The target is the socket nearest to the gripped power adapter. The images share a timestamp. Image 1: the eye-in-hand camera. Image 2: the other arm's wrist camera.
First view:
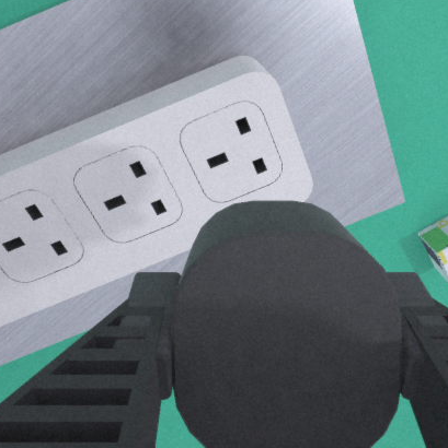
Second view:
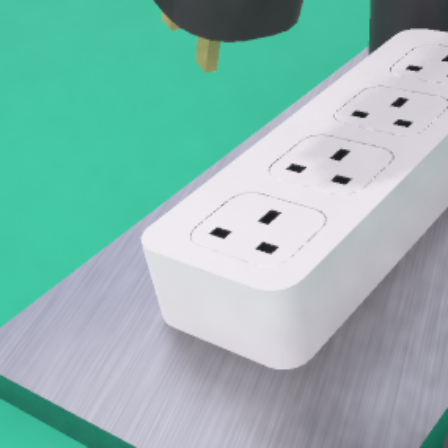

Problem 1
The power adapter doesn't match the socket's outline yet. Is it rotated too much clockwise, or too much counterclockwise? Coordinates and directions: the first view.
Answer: It's rotated too much clockwise.
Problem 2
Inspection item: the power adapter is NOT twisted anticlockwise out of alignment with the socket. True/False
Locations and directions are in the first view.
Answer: True
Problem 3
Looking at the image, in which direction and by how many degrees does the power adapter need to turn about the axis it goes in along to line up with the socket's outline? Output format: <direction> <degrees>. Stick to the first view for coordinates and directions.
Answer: counterclockwise 22
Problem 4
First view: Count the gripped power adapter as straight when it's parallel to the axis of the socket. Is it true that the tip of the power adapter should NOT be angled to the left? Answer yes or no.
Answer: no
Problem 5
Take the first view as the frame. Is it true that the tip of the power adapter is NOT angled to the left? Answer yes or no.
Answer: yes
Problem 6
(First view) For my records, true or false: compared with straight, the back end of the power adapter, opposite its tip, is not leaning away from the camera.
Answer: True
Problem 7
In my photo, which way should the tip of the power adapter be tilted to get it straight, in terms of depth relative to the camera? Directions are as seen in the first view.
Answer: Toward the camera
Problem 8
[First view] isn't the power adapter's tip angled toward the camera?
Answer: no
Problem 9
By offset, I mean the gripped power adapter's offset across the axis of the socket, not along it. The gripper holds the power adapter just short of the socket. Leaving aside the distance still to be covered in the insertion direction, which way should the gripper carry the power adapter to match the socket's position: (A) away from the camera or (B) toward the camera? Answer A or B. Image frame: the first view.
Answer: B
